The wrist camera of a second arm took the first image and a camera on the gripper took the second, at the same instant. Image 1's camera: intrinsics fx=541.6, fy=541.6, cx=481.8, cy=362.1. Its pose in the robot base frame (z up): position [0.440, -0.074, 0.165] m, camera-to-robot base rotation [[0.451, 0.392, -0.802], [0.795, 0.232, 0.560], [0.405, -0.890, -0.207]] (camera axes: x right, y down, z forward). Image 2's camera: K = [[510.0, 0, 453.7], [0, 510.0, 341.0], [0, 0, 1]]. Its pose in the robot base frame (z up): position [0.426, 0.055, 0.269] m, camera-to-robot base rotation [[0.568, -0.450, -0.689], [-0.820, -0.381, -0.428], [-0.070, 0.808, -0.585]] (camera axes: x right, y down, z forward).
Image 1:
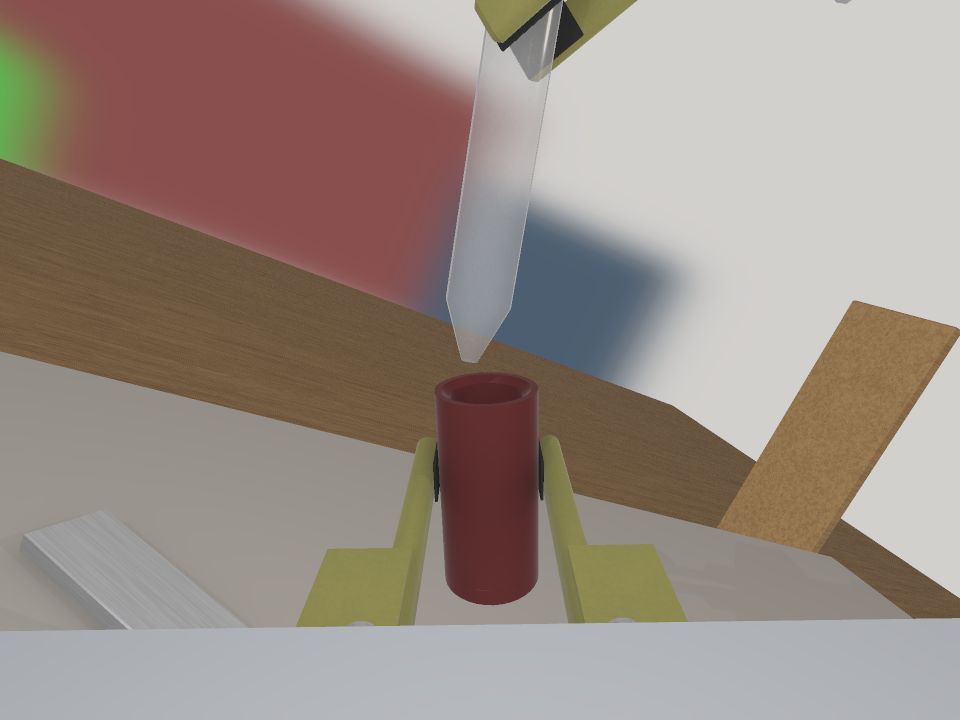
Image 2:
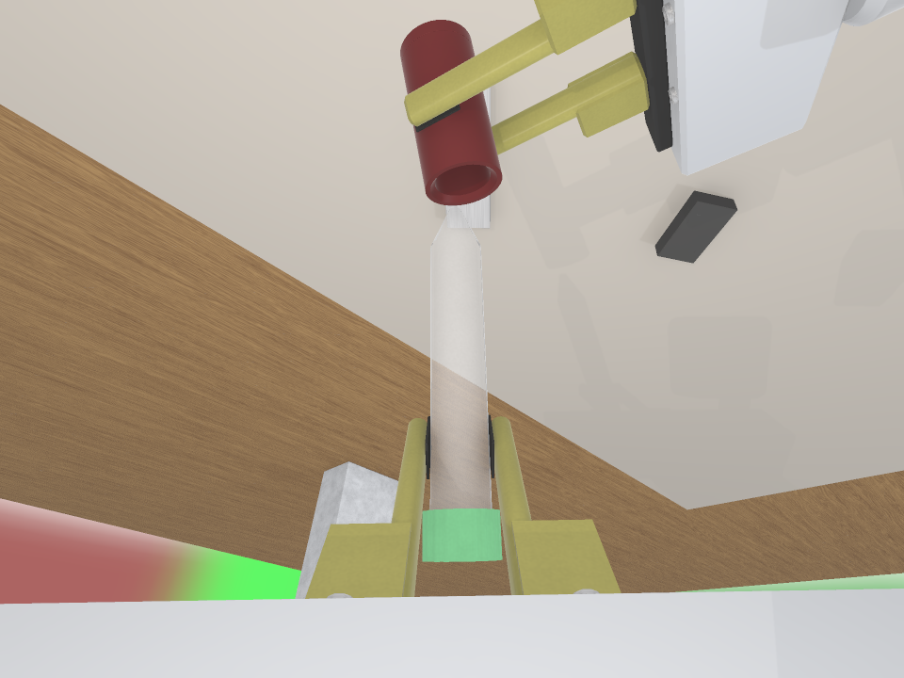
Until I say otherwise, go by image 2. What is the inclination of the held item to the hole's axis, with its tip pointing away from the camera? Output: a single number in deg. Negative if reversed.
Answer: 9
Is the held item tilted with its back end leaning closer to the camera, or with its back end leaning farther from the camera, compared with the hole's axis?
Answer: closer
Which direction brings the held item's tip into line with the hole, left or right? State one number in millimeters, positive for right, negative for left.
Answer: 5
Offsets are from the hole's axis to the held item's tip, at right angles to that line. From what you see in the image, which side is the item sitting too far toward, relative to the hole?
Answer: The left
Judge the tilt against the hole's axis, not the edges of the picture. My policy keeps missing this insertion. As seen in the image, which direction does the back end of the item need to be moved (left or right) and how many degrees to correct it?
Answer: Right, 8 degrees
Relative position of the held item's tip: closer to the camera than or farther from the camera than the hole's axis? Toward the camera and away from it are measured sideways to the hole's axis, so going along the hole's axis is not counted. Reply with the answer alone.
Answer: farther
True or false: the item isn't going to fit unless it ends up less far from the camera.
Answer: True
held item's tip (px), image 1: (469, 360)
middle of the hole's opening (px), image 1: (486, 387)
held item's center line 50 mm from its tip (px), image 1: (502, 152)
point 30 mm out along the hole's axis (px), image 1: (482, 262)
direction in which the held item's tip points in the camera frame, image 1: [-0.16, 0.97, 0.19]
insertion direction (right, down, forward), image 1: [0.03, 0.96, 0.28]
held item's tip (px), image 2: (455, 211)
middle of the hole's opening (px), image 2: (463, 185)
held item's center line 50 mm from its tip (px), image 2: (457, 353)
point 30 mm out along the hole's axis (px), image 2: (481, 271)
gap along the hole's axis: 5 mm
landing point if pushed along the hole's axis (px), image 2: (452, 197)
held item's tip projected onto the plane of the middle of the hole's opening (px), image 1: (470, 380)
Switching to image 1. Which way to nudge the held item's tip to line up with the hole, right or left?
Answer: right
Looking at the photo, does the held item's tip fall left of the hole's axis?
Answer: yes
